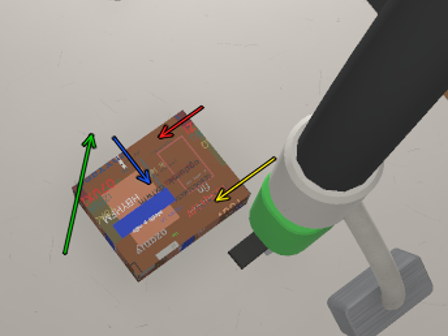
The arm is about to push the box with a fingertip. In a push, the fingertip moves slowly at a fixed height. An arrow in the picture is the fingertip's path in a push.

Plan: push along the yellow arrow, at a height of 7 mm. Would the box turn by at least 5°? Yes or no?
Yes

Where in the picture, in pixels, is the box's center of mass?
(160, 195)

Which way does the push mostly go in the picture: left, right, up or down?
left

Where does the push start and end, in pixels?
From (274, 158) to (216, 200)
